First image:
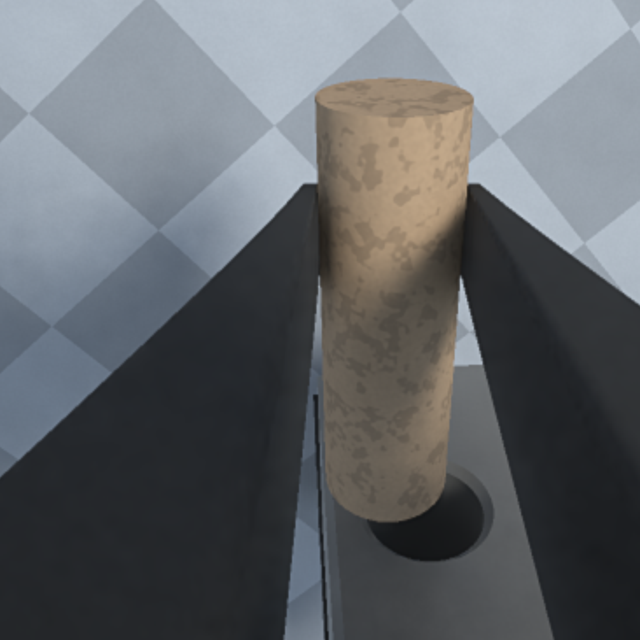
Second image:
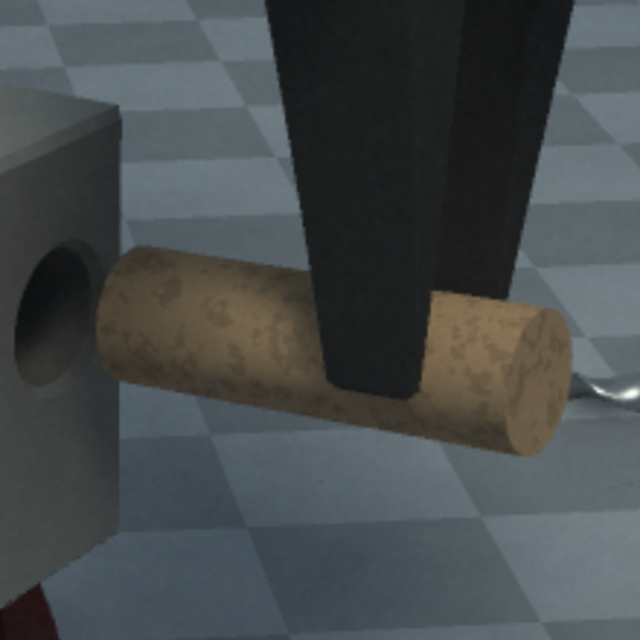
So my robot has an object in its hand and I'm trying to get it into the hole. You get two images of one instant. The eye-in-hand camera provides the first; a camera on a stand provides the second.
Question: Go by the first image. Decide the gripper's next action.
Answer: Tilt the object's rear end 3° away from the viewer, pivoting on its leading end. Move the object 7 mm to the right and 2 mm away from the viewer. Then guide it straight in.
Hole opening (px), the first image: (424, 503)
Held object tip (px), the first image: (385, 471)
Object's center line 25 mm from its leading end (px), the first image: (388, 351)
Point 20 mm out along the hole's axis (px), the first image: (428, 411)
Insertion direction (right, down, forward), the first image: [0.01, 0.93, 0.36]
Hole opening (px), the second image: (60, 319)
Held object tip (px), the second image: (134, 314)
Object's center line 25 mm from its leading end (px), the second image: (281, 339)
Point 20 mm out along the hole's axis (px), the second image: (175, 346)
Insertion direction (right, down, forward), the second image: [-0.80, -0.22, 0.56]
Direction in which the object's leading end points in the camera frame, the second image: [-0.80, -0.16, 0.58]
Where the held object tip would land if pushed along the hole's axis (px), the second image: (87, 303)
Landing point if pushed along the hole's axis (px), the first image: (384, 508)
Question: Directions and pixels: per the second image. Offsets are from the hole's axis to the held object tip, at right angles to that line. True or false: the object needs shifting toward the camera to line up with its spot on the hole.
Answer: True
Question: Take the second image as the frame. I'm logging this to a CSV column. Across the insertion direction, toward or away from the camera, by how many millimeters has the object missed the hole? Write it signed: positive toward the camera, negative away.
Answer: -6
